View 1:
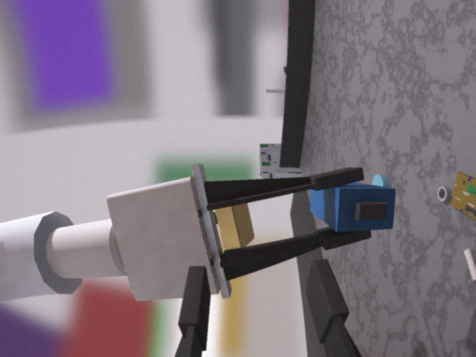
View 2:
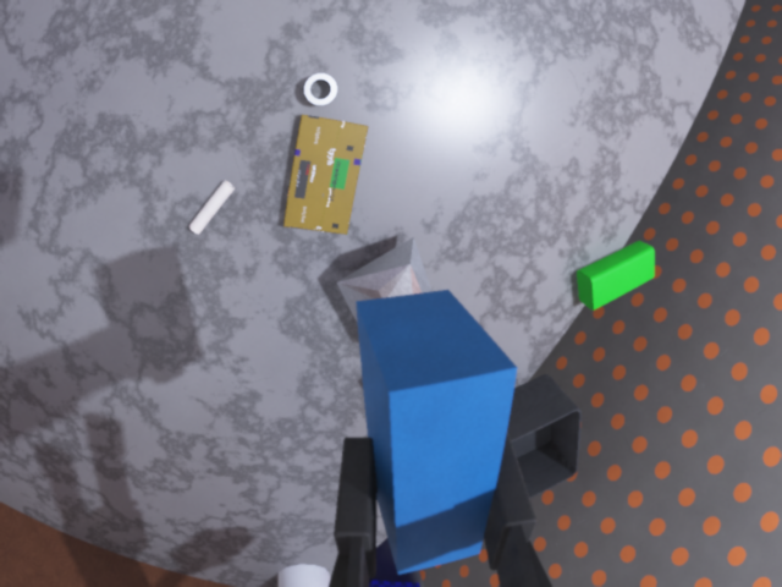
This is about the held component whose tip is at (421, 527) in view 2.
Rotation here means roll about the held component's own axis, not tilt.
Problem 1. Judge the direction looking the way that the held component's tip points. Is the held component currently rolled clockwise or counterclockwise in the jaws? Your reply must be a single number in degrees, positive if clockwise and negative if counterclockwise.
-12

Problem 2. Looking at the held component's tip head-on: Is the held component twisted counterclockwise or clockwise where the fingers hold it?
Clockwise

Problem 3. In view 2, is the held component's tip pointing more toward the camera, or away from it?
Away

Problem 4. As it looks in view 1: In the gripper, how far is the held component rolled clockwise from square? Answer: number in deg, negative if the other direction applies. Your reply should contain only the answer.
12
